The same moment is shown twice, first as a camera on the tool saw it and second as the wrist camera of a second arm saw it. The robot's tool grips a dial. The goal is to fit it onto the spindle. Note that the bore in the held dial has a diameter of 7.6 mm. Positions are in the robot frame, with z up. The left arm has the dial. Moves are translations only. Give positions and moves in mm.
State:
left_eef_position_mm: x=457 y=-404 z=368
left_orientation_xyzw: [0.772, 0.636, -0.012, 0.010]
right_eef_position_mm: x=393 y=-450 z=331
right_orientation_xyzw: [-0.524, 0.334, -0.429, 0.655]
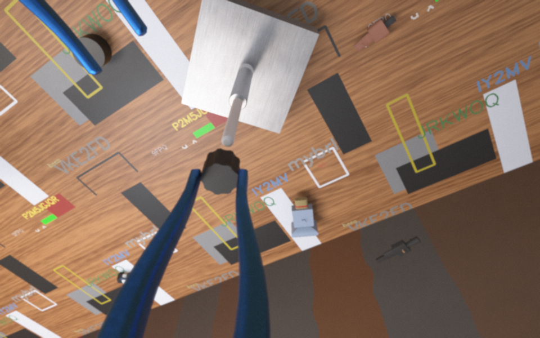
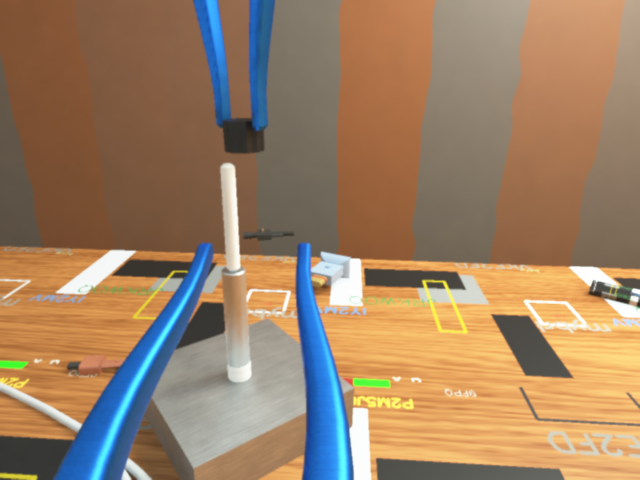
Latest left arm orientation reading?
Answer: [0.772, 0.636, -0.012, 0.010]
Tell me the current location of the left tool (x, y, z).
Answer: x=457 y=-404 z=368
